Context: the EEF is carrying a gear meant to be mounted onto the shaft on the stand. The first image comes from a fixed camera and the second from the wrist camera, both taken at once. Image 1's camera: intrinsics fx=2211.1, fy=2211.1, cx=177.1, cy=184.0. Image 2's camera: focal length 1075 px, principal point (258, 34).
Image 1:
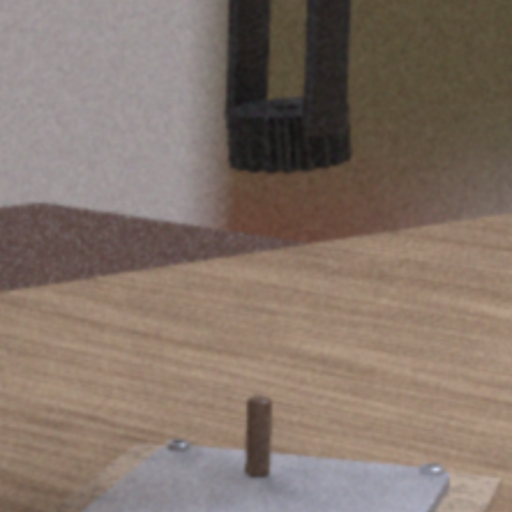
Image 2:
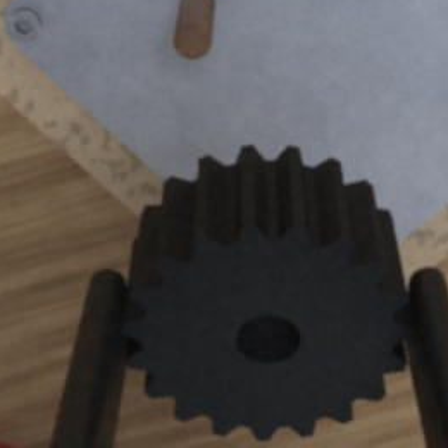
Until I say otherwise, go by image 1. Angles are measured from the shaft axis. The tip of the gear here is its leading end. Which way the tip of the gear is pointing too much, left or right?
It points too much to the right.
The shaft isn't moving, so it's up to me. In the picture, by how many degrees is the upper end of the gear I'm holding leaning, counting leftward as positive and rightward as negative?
6°
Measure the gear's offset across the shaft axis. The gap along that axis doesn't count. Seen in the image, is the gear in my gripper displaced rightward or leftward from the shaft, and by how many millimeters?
Rightward, 6.2 mm
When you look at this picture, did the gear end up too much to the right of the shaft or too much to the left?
right
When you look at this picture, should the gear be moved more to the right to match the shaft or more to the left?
left
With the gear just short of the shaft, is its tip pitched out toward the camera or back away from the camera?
Back away from the camera
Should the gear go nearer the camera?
No
